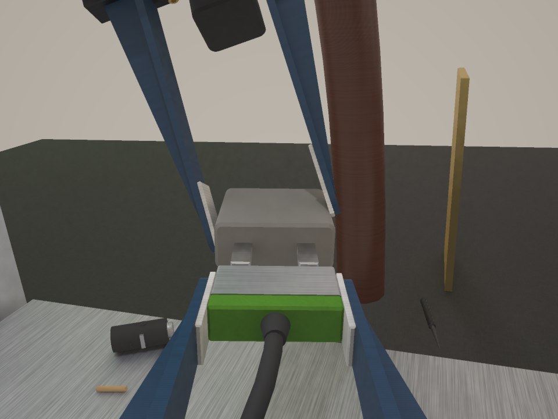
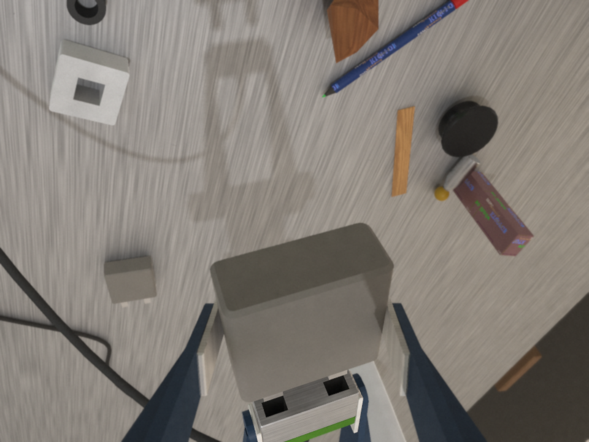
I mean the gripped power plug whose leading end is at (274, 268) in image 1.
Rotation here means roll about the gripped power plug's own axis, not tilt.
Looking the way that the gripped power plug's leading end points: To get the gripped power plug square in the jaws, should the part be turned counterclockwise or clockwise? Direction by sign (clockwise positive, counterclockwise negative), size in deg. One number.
20
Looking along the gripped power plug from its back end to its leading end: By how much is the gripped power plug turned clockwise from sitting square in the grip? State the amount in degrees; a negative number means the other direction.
-20
